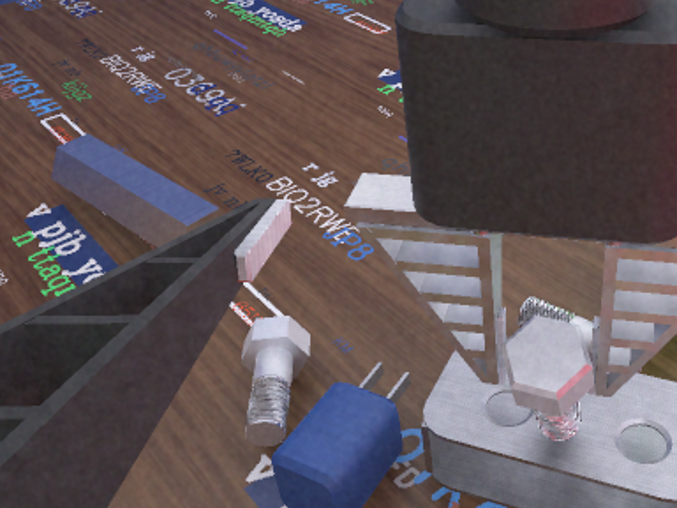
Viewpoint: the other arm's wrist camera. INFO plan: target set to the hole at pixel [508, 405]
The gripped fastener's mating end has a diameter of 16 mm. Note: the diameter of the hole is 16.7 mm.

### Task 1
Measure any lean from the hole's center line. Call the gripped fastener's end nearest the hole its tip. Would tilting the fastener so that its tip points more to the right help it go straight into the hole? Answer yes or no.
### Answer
no
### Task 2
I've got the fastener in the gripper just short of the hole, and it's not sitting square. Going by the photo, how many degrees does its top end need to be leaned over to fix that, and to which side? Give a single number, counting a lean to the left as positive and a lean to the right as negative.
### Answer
-6°
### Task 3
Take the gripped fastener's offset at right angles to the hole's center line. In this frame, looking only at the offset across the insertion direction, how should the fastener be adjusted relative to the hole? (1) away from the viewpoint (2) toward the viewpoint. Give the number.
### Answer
1
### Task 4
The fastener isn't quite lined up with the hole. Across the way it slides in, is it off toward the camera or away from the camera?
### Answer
toward
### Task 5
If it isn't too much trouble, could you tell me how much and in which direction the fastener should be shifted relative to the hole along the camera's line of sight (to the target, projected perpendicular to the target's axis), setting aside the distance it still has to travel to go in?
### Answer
10.4 mm away from the camera
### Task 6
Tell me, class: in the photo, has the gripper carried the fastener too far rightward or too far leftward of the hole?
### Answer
It has carried it too far rightward.
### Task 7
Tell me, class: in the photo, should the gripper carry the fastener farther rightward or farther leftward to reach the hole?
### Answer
It should carry it farther leftward.
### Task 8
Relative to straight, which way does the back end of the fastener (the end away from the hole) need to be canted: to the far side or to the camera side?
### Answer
Far side
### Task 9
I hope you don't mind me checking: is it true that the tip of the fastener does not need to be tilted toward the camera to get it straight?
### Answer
No
